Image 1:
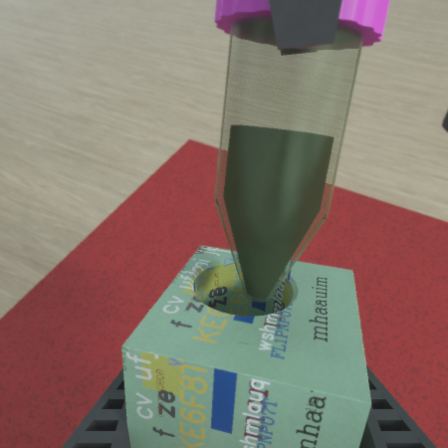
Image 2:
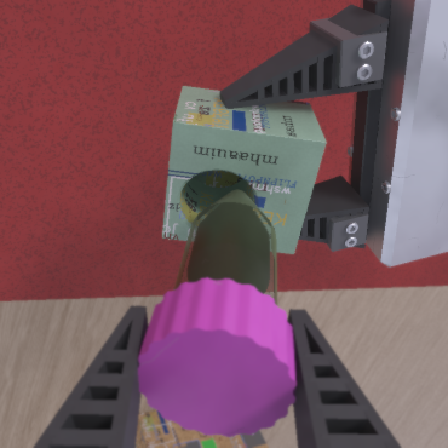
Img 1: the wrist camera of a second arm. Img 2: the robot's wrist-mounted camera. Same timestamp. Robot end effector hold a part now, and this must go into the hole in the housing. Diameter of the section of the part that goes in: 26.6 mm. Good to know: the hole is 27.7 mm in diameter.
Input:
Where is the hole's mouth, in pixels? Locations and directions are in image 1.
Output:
x=243, y=283

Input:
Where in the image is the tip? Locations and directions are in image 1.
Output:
x=257, y=295

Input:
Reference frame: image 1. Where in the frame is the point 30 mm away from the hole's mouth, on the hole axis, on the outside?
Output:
x=253, y=176

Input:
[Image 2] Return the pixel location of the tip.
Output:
x=237, y=197

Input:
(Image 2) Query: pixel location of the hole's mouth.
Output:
x=217, y=204

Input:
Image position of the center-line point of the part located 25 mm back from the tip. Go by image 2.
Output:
x=232, y=241

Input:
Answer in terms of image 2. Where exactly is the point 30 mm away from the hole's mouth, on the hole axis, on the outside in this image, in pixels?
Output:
x=214, y=261

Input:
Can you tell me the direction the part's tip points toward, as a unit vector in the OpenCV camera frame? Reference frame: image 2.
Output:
[0.12, -0.45, 0.89]

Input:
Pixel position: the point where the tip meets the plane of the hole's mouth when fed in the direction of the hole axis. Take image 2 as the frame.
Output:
x=237, y=195

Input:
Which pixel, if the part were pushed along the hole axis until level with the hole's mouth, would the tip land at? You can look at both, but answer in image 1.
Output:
x=257, y=299

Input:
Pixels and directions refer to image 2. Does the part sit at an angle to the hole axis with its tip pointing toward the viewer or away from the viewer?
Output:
Away

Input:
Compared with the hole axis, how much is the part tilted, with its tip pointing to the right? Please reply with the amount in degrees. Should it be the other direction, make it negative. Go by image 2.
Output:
5

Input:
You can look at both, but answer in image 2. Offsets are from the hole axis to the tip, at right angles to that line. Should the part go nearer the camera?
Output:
No
